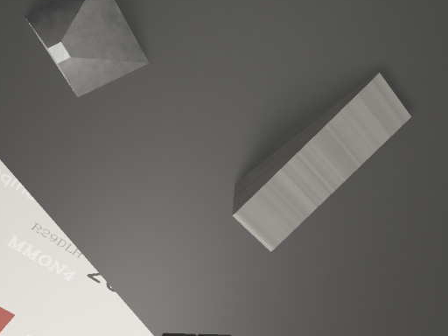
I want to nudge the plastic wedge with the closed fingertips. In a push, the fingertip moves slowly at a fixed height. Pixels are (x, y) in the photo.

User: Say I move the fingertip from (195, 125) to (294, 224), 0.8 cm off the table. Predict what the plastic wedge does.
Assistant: It slides, and turns counterclockwise by about 50° (seen from above).
